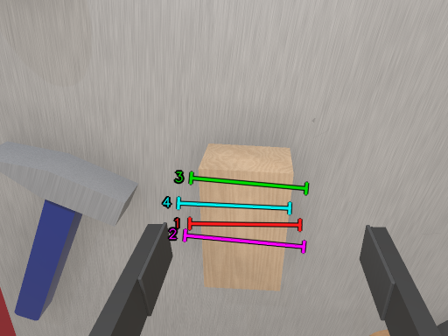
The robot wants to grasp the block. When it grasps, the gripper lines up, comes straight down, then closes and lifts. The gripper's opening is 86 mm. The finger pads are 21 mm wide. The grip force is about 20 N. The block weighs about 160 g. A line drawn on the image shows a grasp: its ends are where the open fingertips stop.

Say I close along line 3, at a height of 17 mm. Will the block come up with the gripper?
Yes
